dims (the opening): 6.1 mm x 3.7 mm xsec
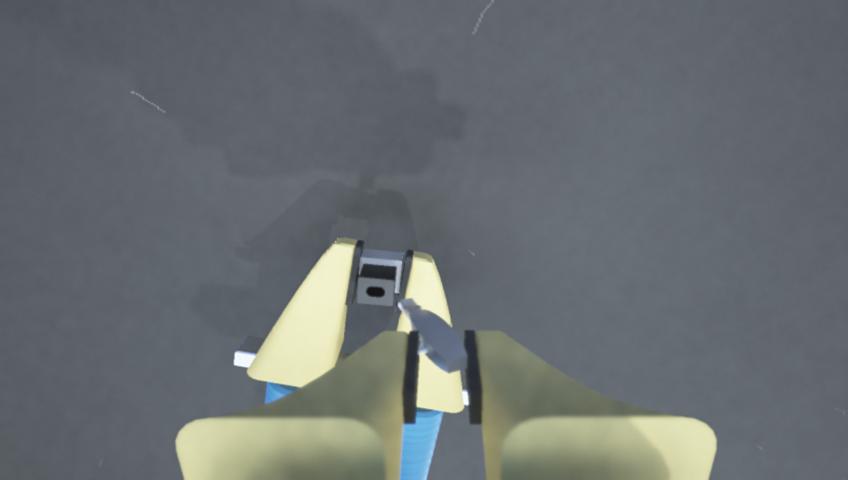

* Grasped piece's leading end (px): (406, 303)
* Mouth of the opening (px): (375, 291)
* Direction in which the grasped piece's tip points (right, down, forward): [-0.31, -0.19, 0.93]
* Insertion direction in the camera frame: [-0.01, -0.32, 0.95]
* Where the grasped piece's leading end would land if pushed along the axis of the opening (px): (408, 288)
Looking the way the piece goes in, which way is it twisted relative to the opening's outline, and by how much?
Counterclockwise, 13°
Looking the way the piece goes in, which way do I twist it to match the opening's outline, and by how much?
Clockwise, 13°
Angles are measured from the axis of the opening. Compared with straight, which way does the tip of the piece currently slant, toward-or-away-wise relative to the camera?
Away from the camera
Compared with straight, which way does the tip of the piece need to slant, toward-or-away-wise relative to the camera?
Toward the camera
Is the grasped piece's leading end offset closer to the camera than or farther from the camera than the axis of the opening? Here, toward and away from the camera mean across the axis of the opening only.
Closer
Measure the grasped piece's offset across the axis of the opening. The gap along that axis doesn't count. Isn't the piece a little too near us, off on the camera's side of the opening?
Yes
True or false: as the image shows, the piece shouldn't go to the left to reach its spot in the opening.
False
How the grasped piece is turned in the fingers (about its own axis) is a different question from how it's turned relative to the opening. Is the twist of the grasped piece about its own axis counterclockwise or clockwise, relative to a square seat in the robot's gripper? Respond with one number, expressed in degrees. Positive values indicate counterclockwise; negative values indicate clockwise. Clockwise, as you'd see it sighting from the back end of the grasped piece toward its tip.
+8
